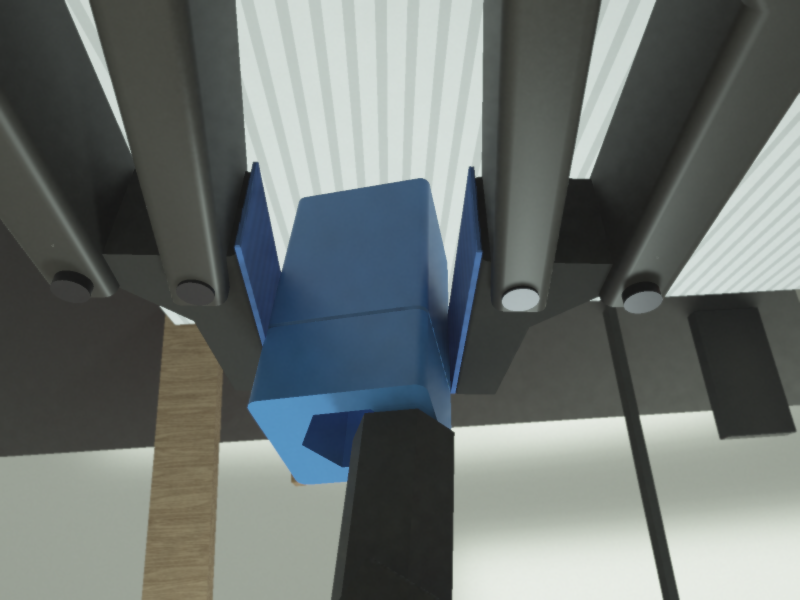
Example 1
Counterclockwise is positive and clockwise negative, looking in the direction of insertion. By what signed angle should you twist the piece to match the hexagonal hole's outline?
-2°

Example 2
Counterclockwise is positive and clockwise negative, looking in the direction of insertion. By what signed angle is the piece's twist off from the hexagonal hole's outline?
+2°

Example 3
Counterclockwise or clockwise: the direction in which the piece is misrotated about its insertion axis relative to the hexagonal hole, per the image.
counterclockwise

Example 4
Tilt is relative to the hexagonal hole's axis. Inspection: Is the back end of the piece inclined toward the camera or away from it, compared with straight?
The back end is inclined 2° away from the camera.

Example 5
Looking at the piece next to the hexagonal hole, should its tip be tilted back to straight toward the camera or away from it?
Its tip should be tilted back away from the camera.

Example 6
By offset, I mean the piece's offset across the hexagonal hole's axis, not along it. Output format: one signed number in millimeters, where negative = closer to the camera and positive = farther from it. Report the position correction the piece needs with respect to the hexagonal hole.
3

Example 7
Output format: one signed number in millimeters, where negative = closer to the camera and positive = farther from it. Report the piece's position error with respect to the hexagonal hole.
-3

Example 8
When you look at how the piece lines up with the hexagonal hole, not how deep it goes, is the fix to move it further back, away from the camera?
Yes

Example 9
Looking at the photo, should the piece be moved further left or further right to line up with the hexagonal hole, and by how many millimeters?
Further left, 6 mm

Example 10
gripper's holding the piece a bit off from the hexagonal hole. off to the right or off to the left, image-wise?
to the right

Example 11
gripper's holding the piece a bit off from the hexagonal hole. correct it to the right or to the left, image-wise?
to the left

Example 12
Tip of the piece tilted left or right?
Right

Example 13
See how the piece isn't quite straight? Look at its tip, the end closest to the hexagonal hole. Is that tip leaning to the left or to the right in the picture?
Right

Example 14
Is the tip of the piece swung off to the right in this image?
Yes.
